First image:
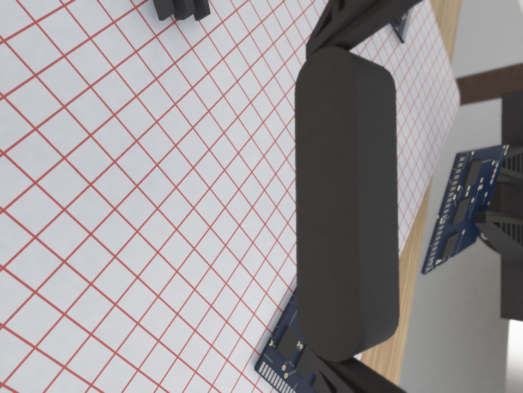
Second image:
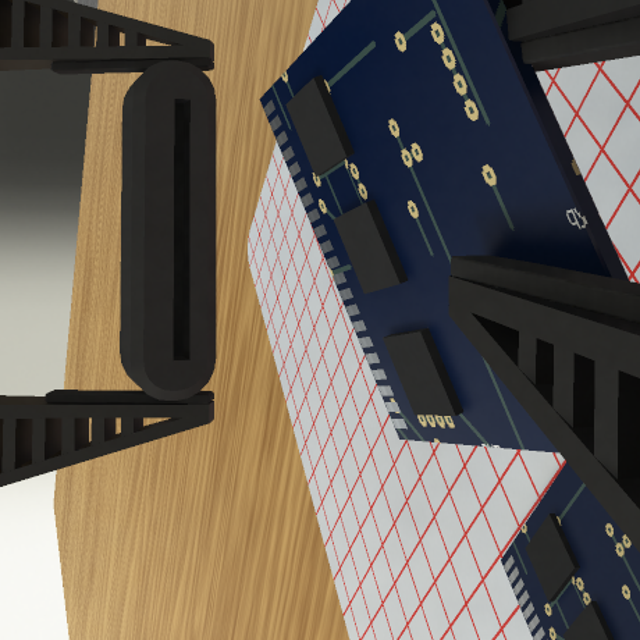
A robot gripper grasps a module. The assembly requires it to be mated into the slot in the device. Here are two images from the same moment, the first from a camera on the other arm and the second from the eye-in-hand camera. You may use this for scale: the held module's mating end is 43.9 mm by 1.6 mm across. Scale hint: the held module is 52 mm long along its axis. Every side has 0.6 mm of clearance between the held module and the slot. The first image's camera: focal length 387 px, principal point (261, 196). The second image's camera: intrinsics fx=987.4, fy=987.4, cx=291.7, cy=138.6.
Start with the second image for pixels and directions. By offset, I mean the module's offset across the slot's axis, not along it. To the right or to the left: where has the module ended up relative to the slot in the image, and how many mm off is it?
To the right, 7.9 mm
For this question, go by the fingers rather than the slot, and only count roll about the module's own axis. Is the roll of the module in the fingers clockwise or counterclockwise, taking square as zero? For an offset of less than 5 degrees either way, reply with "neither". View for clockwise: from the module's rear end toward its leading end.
counterclockwise
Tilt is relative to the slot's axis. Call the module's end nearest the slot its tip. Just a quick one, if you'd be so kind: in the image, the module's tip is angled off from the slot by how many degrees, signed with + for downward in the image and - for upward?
+9°
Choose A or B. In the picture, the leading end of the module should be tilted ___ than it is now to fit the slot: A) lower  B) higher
B
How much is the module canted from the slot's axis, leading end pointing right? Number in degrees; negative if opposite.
0
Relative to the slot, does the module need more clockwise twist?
Yes.
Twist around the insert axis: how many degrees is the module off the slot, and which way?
20°, counterclockwise
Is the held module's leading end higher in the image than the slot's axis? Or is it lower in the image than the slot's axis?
lower
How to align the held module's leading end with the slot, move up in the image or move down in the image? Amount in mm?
up, 5.0 mm
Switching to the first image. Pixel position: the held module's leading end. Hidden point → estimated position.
(439, 217)
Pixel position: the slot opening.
(366, 202)
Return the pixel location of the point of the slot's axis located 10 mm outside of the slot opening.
(389, 202)
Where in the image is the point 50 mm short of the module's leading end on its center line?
(488, 195)
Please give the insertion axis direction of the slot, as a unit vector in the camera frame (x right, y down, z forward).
[-0.74, -0.01, -0.68]
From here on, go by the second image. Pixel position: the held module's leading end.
(333, 263)
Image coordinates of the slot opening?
(181, 227)
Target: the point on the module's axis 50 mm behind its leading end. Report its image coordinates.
(557, 174)
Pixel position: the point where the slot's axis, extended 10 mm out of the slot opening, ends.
(193, 227)
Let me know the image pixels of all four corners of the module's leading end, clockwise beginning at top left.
(259, 101), (271, 97), (409, 431), (397, 436)
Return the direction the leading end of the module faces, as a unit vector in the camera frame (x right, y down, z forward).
[-0.29, 0.25, 0.92]
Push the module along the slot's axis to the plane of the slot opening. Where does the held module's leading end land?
(226, 256)
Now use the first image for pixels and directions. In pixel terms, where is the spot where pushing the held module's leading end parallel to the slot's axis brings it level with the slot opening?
(337, 224)
